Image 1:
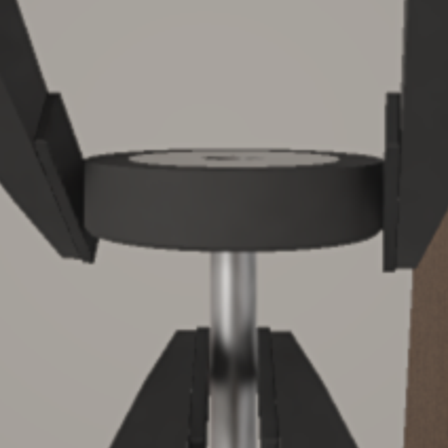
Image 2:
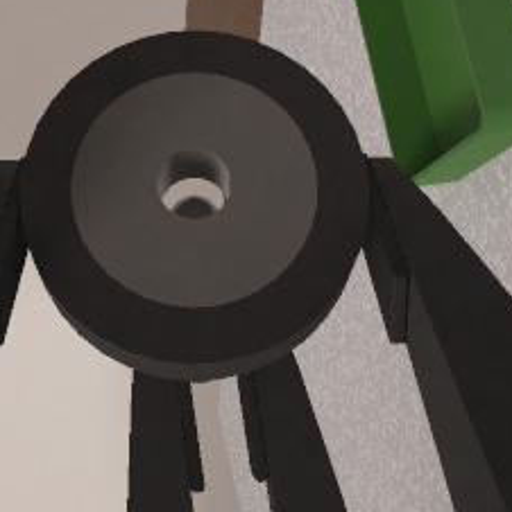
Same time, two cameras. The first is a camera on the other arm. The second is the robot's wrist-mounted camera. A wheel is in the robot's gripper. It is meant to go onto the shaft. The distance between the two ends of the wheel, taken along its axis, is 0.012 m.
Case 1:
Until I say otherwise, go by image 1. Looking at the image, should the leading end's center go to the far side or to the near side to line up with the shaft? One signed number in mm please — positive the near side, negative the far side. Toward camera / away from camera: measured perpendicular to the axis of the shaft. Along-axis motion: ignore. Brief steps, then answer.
Image 1: leading end at [233, 228], shaft at [233, 243]
Image 2: leading end at [194, 210], shaft at [194, 218]
Let g be the gap along the axis, d the offset away from image 1's camera, and s the offset to the right in image 1
s ≈ 0.0 mm
In image 1 it looks 2.4 mm out along the axis: 0.99 g + 0.15 d = 2.4
In image 2 it looks 1.1 mm out along the axis: 0.33 g + 0.94 d + 0.12 s = 1.1
Solving: g = 2.4 mm, d = 0.3 mm
So: 0.3

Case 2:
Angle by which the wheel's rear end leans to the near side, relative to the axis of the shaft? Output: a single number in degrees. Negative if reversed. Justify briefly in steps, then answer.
If it were straight, the wheel would be seen about 82° from end-on
It's seen about 82° from end-on
Its rear end leans 82 - 82 = 0°
So: 0

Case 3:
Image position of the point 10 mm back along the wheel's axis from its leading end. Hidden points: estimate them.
[233, 170]

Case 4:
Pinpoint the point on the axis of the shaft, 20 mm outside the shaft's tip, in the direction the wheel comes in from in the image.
[232, 124]

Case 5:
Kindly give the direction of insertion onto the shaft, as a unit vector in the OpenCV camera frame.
[0.00, 1.00, 0.06]

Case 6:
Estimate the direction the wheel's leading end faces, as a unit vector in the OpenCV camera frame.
[0.00, 1.00, 0.07]

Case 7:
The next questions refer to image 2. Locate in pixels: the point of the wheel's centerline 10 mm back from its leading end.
[194, 187]

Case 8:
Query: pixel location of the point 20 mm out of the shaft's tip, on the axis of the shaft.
[193, 170]

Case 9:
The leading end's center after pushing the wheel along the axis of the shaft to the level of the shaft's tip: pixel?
[194, 216]

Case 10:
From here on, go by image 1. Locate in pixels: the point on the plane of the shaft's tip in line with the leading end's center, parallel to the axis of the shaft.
[233, 242]
